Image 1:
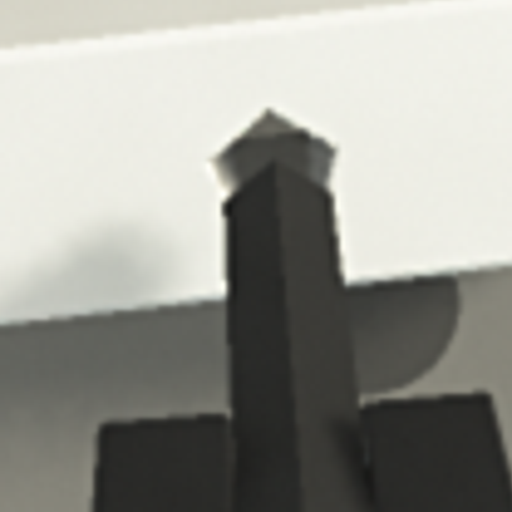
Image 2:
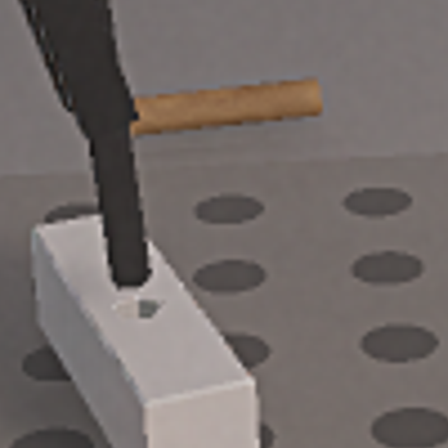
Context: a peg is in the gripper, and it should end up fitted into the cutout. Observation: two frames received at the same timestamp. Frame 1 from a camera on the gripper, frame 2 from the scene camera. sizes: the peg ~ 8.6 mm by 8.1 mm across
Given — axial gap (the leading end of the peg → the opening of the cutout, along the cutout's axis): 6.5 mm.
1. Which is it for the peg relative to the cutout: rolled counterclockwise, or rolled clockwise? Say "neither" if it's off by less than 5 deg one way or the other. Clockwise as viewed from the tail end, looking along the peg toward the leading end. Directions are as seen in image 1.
neither
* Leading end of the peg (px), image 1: (279, 212)
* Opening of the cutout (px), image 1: (275, 175)
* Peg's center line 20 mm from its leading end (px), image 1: (288, 329)
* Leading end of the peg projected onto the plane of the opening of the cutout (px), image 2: (133, 308)
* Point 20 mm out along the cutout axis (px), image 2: (130, 221)

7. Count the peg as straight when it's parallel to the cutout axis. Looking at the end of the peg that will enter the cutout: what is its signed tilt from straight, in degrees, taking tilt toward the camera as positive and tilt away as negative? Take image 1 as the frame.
4°

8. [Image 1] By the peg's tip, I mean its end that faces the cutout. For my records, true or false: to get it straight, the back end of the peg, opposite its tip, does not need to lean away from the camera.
True
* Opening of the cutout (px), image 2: (136, 308)
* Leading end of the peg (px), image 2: (131, 280)
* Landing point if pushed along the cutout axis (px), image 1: (275, 184)

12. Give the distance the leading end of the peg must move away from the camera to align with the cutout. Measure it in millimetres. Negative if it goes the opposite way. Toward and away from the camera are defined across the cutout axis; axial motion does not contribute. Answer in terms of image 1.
-0.7

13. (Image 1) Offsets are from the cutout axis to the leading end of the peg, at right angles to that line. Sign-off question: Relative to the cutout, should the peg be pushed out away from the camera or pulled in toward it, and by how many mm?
In toward the camera, 0.7 mm
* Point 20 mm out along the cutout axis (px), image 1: (286, 266)
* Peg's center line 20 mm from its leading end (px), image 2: (117, 193)
